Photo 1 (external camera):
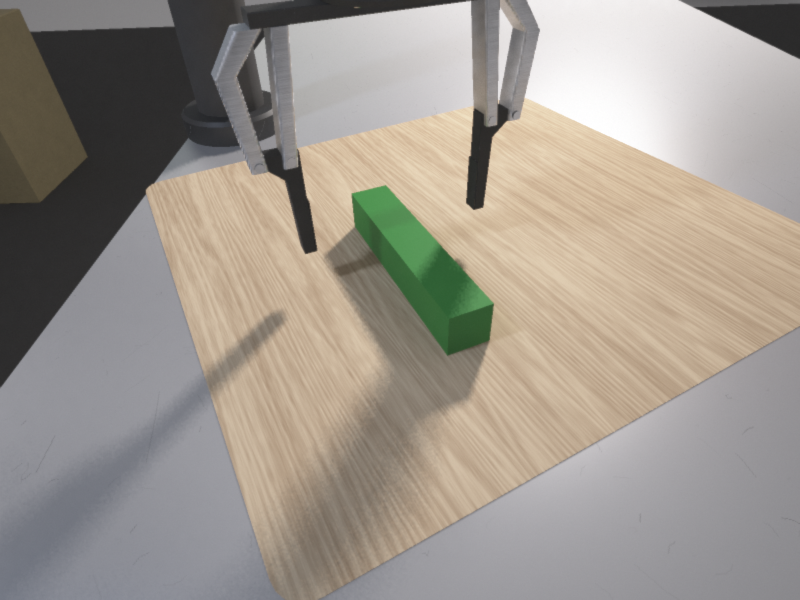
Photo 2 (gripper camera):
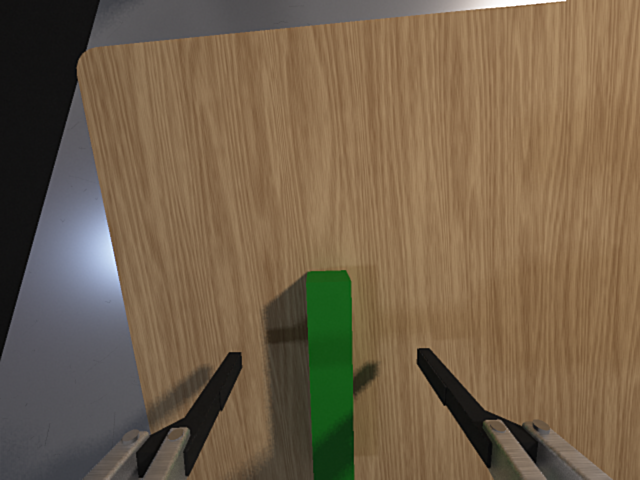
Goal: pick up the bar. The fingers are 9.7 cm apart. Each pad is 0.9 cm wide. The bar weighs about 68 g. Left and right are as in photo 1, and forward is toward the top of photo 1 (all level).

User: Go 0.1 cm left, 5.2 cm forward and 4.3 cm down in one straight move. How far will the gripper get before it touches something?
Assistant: About 3.5 cm
